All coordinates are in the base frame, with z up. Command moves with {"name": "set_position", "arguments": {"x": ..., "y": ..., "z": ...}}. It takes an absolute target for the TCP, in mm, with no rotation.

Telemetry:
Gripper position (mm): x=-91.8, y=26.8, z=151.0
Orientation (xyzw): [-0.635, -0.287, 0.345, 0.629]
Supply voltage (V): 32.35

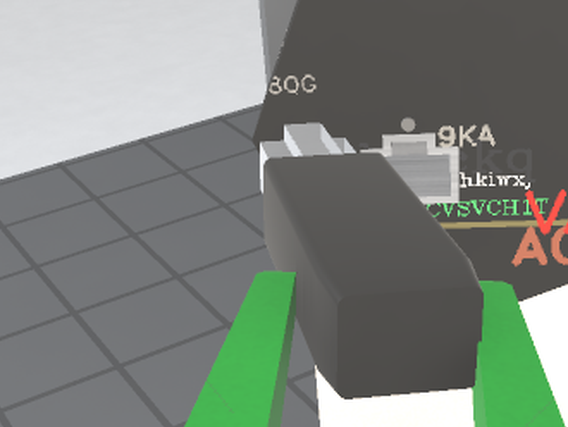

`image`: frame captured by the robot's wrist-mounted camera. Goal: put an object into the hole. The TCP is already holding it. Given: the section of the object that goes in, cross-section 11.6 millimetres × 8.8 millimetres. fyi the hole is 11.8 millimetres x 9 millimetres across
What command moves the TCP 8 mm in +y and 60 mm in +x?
{"name": "set_position", "arguments": {"x": -31.8, "y": 34.8, "z": 151.0}}

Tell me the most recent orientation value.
[-0.635, -0.287, 0.345, 0.629]
